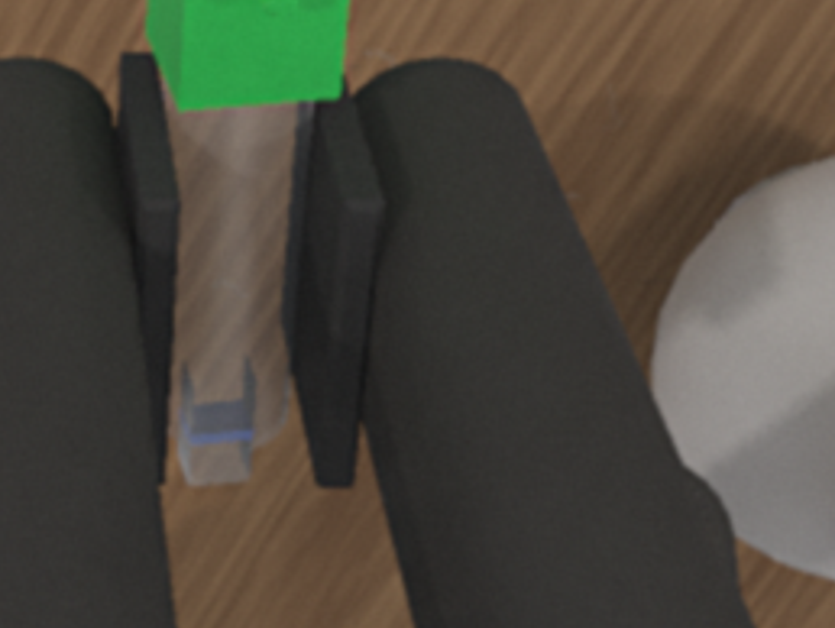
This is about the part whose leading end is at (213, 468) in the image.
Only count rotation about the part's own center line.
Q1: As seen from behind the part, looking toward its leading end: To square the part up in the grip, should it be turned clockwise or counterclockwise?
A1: clockwise
